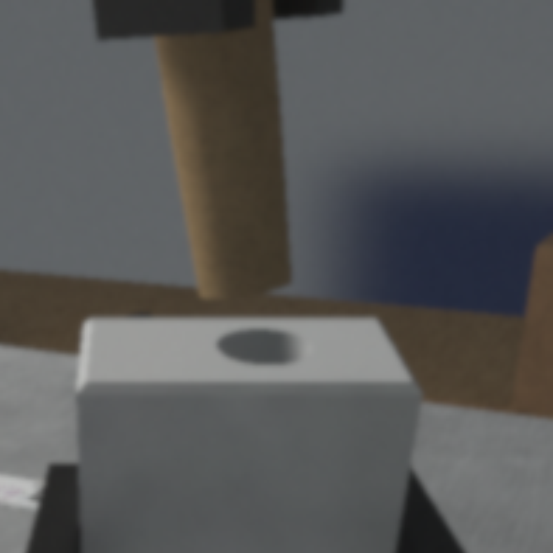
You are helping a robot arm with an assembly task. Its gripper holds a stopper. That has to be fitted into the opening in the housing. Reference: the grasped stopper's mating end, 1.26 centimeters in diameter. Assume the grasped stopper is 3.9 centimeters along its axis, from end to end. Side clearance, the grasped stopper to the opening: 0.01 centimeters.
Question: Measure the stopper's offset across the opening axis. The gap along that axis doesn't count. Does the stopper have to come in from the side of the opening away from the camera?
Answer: No

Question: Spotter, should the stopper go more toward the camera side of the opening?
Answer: No

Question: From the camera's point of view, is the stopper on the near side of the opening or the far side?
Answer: The near side.

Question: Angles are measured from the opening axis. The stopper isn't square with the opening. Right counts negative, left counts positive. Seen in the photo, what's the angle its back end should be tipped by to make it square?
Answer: -11°

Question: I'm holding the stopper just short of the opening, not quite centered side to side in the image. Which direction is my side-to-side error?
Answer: Leftward.

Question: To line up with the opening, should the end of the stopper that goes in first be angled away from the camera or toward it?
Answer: away

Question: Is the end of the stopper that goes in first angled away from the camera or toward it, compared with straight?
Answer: toward

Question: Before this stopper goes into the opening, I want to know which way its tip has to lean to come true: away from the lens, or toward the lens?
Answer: Away from the lens
